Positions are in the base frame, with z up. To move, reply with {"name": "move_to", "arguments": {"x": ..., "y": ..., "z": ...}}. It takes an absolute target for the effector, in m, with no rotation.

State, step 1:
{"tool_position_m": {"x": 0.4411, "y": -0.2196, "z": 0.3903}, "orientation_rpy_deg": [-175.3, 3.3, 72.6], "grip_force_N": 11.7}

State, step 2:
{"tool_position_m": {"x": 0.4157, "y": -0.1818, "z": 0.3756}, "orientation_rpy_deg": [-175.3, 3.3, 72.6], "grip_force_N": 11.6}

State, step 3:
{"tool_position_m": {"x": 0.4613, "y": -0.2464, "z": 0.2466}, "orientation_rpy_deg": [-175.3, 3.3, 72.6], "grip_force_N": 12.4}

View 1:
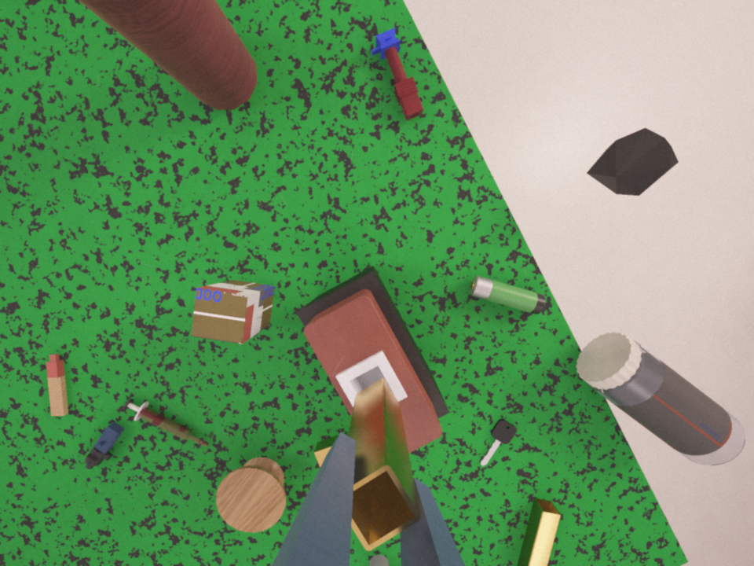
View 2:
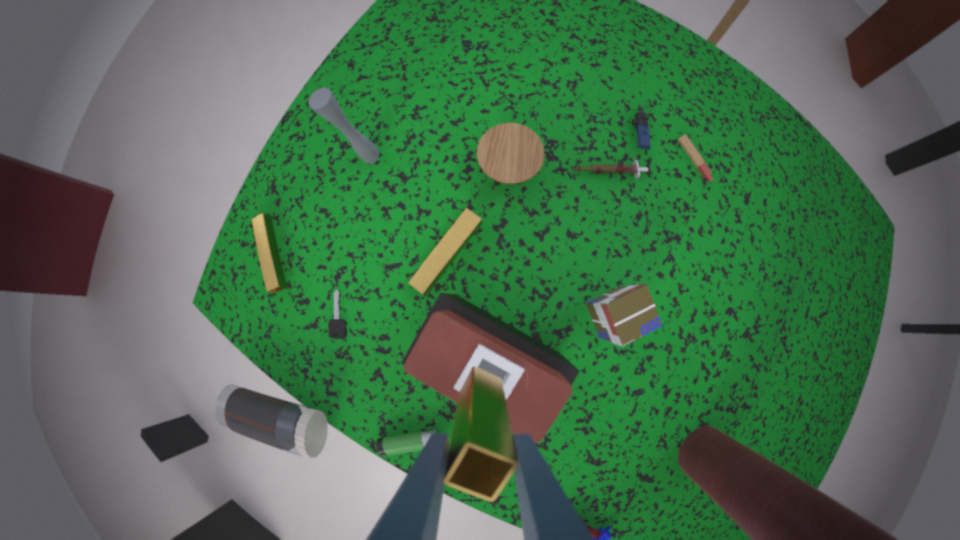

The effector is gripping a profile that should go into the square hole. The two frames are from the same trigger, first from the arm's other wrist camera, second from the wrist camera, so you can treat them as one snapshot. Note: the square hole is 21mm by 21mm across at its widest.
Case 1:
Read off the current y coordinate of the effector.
-0.2464

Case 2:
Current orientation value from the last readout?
[-175.3, 3.3, 72.6]

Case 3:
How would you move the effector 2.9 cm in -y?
{"name": "move_to", "arguments": {"x": 0.4613, "y": -0.2754, "z": 0.2466}}
